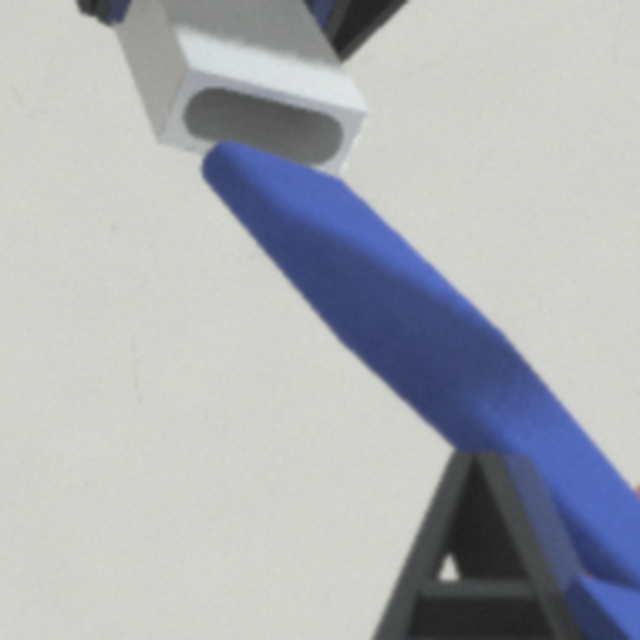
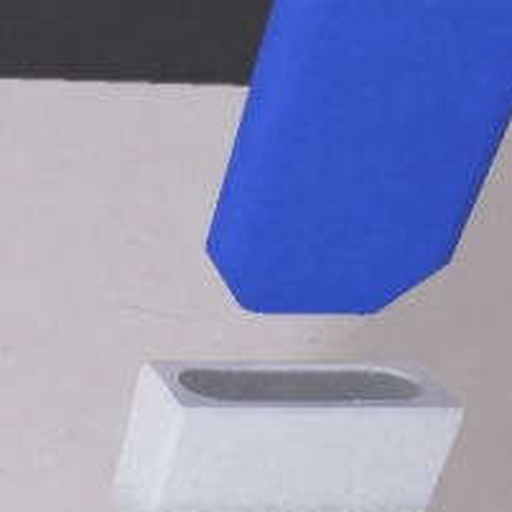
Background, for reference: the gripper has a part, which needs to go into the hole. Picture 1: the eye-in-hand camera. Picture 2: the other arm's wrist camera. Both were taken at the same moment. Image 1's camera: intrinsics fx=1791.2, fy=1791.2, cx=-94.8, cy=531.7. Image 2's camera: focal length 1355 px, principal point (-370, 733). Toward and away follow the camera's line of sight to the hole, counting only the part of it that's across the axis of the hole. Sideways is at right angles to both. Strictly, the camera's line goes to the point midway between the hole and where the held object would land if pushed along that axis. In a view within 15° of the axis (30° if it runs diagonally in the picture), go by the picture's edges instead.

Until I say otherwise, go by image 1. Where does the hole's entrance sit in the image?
(263, 127)
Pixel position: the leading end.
(263, 170)
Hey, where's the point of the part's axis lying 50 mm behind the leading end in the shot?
(455, 372)
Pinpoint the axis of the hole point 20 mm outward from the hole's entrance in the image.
(307, 218)
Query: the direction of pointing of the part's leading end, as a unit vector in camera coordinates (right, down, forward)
[-0.13, -0.49, 0.86]
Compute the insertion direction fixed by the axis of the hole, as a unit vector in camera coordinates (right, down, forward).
[-0.05, -0.61, 0.79]
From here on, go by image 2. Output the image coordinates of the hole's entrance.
(300, 382)
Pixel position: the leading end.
(308, 303)
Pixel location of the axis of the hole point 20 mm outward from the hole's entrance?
(393, 87)
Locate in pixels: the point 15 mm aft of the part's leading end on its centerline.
(383, 90)
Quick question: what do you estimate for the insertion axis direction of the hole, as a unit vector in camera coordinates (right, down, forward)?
[0.01, 0.79, 0.62]
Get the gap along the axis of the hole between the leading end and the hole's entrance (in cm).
0.5 cm
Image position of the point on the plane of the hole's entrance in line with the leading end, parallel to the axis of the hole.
(288, 369)
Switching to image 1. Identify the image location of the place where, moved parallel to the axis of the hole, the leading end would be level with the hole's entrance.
(253, 149)
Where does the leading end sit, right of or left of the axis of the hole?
Left
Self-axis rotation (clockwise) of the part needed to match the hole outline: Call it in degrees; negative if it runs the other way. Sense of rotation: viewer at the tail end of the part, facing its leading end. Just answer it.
-5
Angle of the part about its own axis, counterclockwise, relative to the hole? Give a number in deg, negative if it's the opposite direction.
-5
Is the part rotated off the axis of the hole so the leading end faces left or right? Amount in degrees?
Left, 8 degrees
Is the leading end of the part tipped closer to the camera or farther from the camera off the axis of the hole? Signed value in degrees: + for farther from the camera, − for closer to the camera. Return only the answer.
+5
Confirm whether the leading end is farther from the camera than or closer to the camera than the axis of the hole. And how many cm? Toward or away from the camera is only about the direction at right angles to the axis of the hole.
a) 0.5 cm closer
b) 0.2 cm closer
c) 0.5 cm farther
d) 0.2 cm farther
d
